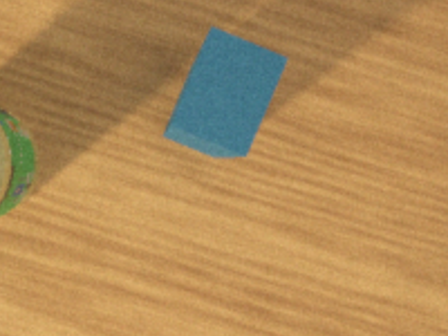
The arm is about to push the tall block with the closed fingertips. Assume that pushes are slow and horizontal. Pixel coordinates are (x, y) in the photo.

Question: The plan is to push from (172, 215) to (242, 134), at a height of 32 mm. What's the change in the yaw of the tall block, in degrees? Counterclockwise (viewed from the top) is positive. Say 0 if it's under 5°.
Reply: 31
